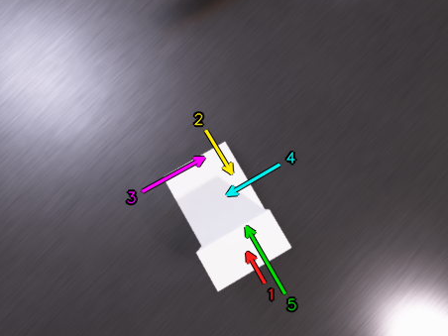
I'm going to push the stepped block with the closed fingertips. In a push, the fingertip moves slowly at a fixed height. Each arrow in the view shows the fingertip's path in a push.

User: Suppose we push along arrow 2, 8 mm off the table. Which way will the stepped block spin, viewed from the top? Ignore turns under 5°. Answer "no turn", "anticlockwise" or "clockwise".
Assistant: clockwise
